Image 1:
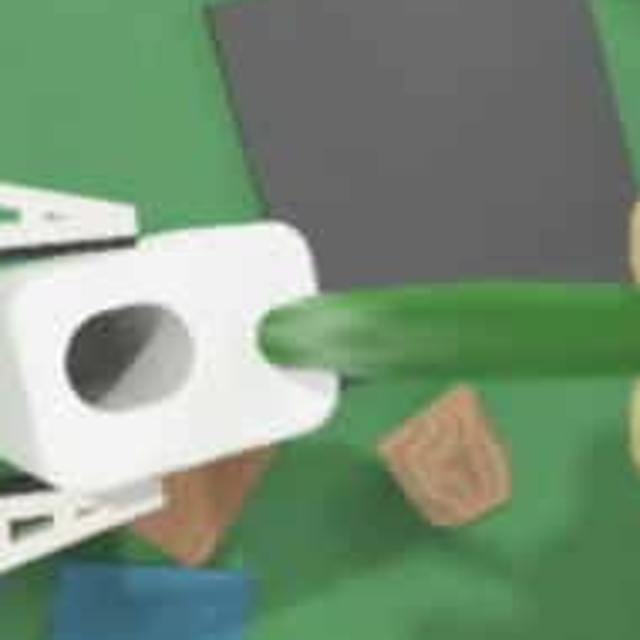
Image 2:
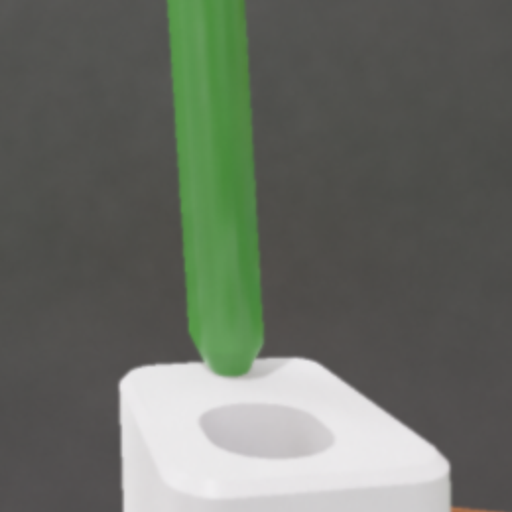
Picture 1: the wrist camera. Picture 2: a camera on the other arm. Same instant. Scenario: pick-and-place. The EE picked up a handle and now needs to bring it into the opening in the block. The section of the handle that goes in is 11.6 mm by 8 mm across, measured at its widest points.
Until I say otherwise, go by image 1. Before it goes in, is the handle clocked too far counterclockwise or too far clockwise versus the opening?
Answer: counterclockwise
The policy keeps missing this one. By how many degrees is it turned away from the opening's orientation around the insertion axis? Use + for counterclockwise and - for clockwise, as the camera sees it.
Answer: 5.5°
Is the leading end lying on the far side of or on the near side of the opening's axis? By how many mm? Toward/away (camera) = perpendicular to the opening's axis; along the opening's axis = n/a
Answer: far side, 20.2 mm
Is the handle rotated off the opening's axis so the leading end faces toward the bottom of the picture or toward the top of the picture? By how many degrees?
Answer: down, 0.9 deg
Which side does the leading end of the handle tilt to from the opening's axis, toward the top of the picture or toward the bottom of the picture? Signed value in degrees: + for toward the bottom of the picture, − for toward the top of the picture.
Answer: +0.9
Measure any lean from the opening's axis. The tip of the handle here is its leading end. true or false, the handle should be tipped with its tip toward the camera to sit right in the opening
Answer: true
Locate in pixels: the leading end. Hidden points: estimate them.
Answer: [291, 331]
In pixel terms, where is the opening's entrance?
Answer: [130, 357]
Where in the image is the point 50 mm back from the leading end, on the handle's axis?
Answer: [430, 331]
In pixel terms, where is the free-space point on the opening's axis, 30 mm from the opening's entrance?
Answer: [213, 371]
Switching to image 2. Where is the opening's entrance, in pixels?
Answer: [264, 428]
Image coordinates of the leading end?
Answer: [227, 366]
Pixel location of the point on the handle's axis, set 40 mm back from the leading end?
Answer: [208, 54]
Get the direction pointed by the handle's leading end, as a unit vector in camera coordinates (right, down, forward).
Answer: [0.08, 0.99, 0.11]
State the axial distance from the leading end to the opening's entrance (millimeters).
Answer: 0.6 mm
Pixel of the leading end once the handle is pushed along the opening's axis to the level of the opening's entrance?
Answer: [227, 370]
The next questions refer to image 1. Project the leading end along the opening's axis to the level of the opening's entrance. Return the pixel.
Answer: [289, 331]
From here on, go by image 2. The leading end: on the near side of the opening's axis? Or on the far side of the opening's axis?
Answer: far side
